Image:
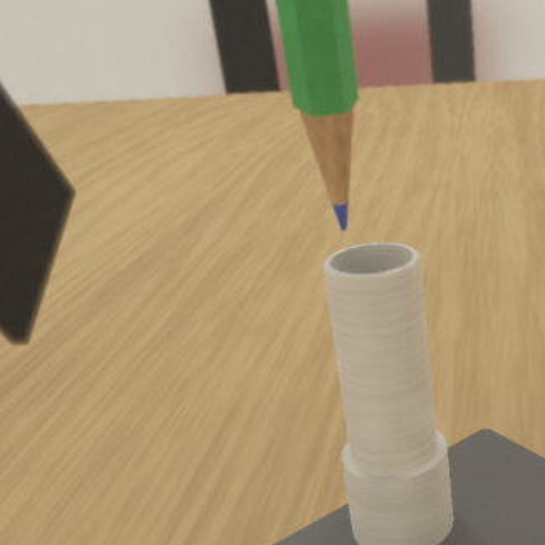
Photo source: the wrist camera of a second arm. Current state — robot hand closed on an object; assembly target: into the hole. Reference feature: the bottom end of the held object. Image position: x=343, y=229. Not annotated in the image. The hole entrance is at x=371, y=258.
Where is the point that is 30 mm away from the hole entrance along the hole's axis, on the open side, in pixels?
x=352, y=100
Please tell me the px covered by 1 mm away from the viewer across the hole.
1.8
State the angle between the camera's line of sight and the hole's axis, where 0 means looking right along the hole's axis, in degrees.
70
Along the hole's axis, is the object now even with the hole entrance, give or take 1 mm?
no
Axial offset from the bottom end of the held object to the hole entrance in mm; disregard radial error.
7.3 mm
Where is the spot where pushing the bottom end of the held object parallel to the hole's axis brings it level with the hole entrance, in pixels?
x=348, y=265
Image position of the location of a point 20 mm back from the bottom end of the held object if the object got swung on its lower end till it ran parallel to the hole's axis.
x=329, y=121
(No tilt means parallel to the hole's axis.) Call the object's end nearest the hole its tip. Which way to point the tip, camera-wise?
Toward the camera.
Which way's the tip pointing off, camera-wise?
Away from the camera.
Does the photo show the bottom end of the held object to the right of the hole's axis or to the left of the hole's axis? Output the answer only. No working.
left
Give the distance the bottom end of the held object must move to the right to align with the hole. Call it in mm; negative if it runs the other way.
4.5
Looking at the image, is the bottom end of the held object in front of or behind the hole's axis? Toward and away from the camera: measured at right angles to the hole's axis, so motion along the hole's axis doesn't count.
in front
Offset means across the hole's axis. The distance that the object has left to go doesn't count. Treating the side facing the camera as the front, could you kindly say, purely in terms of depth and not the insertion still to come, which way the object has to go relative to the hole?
Toward the back
